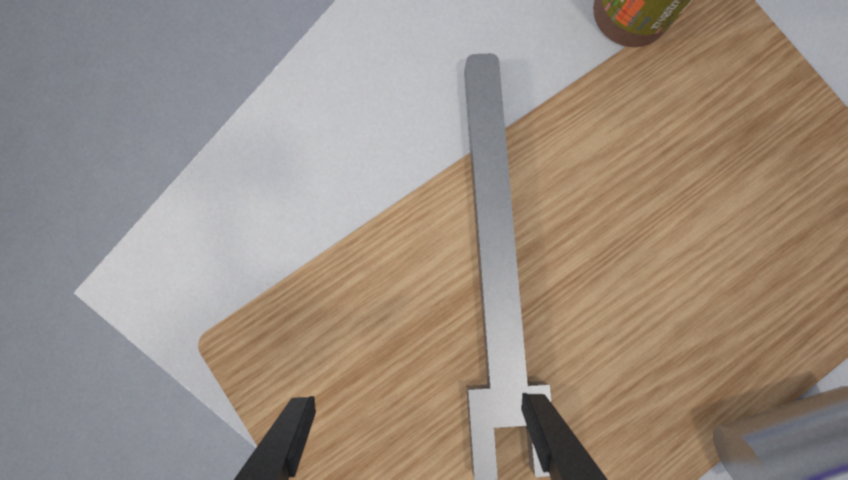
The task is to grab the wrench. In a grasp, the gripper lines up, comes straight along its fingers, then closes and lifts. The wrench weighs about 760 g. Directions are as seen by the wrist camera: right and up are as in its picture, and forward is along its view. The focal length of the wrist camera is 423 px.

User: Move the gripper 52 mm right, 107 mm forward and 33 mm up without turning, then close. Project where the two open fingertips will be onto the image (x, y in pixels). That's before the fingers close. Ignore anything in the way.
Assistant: [448, 279] and [566, 278]

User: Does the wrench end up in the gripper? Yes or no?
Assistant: No

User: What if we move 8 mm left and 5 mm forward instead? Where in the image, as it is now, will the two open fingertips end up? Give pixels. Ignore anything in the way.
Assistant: [296, 398] and [495, 395]

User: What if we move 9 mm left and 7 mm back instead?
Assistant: [284, 412] and [500, 408]
